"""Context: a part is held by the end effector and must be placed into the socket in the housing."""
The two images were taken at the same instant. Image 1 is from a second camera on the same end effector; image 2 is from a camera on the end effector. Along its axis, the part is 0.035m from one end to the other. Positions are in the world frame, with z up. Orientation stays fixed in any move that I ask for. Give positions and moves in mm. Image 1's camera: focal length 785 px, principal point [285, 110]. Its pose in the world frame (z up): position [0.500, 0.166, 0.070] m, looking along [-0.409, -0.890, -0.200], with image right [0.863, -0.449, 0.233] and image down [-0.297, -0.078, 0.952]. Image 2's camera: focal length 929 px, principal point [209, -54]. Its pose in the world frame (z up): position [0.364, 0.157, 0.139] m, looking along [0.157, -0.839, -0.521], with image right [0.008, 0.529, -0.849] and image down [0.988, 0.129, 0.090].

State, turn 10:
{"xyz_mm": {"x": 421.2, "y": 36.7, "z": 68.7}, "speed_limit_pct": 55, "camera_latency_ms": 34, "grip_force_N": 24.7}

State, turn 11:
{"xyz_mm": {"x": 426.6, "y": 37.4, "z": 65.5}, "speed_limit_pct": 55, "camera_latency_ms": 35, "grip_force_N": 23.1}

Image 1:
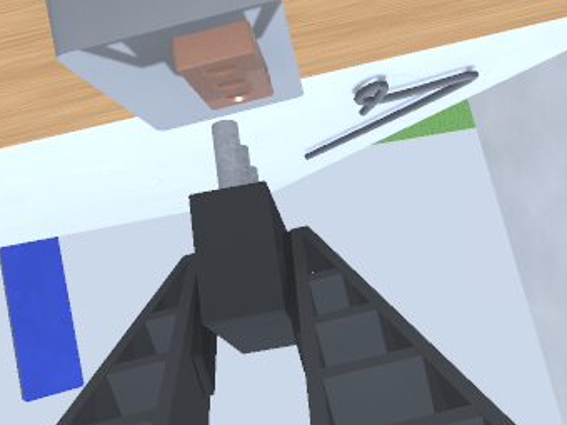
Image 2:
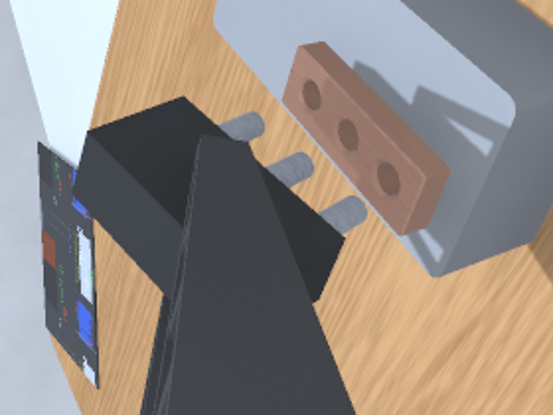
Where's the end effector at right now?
{"x": 426.6, "y": 37.4, "z": 65.5}
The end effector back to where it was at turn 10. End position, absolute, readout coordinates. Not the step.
{"x": 421.2, "y": 36.7, "z": 68.7}
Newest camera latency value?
35 ms
